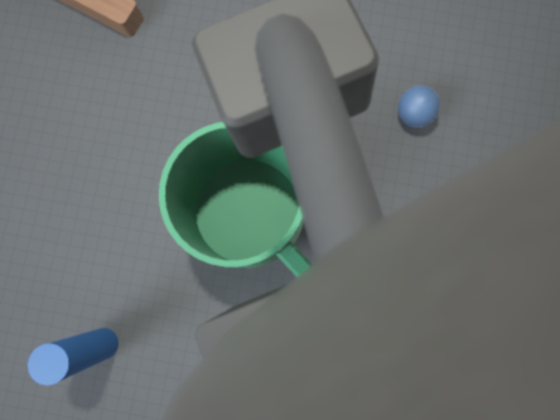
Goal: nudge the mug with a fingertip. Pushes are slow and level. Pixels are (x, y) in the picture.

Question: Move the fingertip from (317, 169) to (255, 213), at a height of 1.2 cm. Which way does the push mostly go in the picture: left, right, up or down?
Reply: left

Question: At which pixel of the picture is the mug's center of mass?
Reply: (248, 211)

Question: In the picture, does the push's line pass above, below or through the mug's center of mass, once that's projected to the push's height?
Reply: Through it

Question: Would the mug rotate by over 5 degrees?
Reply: No.
